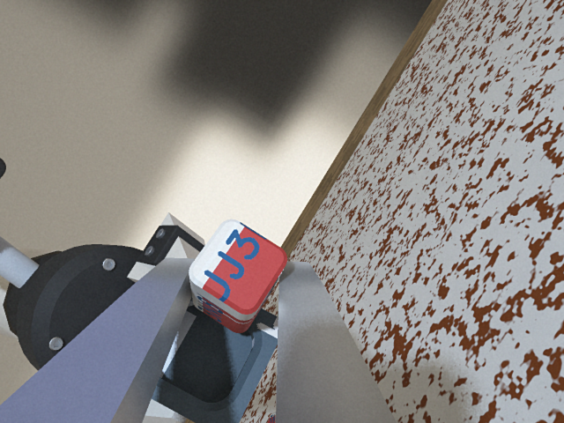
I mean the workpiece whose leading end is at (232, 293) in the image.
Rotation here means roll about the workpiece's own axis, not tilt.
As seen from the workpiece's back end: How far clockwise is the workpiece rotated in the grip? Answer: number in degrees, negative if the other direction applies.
30
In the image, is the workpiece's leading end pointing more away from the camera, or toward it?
Away
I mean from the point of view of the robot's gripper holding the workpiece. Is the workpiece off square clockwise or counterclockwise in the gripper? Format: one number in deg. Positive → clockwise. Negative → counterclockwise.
30
